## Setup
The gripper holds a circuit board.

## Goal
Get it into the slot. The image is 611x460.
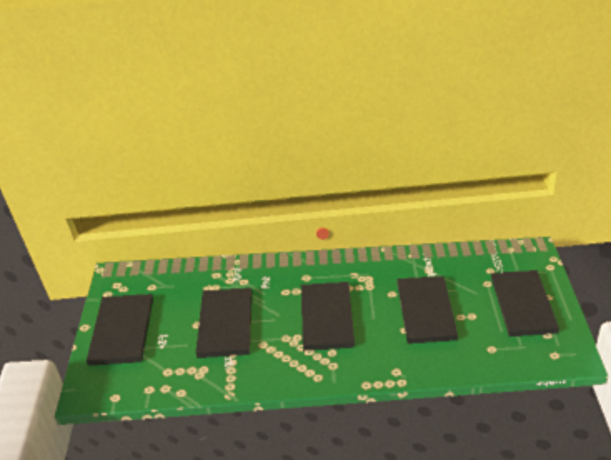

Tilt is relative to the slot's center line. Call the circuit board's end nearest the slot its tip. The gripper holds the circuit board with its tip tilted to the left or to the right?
The tip is tilted to the right.
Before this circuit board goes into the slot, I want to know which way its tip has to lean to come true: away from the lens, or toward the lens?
Toward the lens
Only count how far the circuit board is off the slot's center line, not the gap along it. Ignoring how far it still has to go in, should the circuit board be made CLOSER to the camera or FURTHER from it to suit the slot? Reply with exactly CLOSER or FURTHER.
CLOSER
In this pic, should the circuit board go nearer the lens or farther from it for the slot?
Nearer
